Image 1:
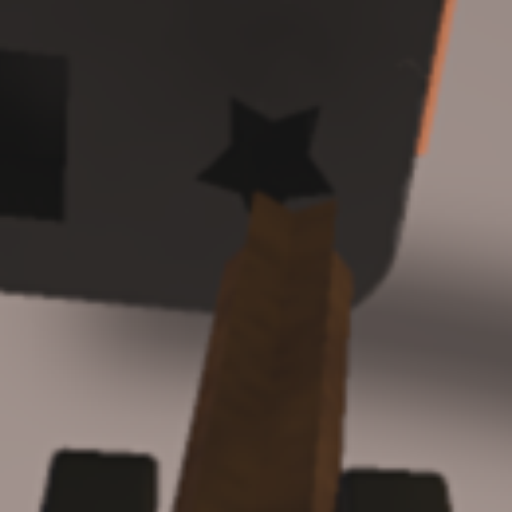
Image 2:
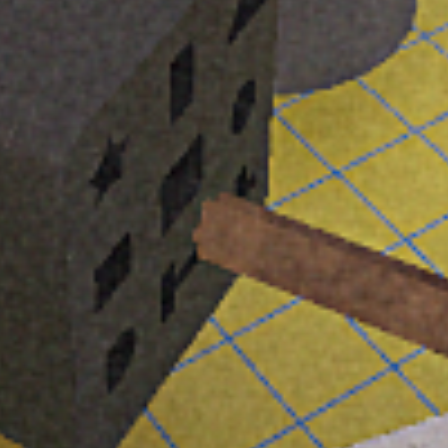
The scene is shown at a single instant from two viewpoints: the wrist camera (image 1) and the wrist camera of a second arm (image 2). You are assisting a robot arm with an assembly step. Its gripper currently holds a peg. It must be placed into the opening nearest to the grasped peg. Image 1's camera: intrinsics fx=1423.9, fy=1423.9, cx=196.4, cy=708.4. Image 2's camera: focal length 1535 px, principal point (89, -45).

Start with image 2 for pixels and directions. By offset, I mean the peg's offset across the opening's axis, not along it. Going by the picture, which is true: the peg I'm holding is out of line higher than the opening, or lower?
lower

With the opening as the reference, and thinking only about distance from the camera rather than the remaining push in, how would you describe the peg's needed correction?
Further from the camera

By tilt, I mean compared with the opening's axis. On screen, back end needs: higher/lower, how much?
Lower, 3°

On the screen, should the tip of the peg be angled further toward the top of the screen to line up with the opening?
Yes

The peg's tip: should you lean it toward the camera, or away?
away

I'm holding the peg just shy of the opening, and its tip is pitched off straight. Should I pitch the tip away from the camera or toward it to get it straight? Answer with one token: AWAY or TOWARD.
AWAY

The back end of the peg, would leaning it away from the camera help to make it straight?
No
